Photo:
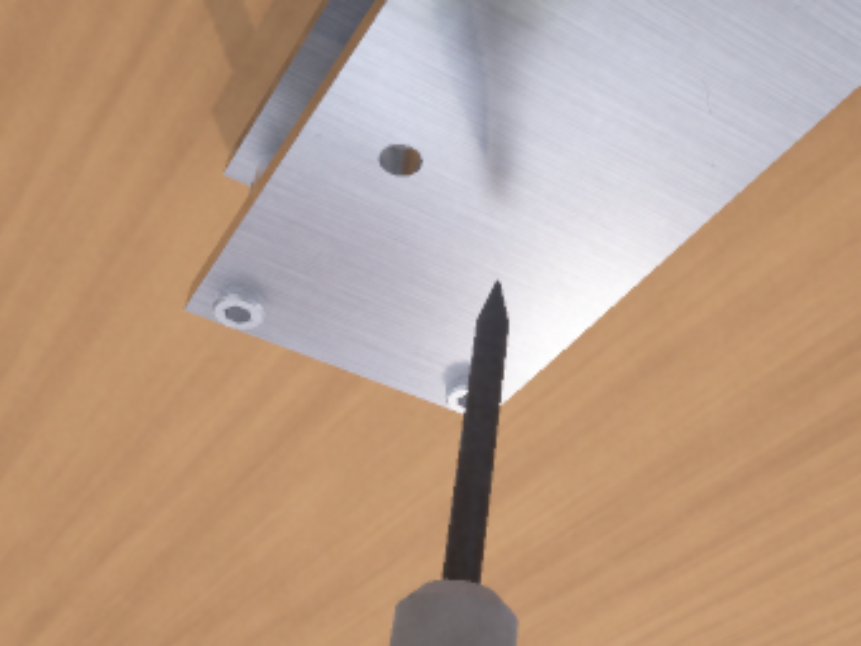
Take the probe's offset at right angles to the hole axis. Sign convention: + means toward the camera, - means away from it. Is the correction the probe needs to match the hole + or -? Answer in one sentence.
The correction is +.
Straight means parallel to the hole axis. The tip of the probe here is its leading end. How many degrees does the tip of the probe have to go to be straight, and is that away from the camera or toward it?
5.7°, away from the camera
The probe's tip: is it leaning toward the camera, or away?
toward
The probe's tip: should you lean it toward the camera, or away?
away
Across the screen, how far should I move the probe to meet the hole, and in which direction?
11.8 mm to the left
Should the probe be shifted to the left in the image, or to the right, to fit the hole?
It should be shifted to the left.
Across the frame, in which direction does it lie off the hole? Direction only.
right
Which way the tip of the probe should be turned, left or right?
It should be turned to the left.
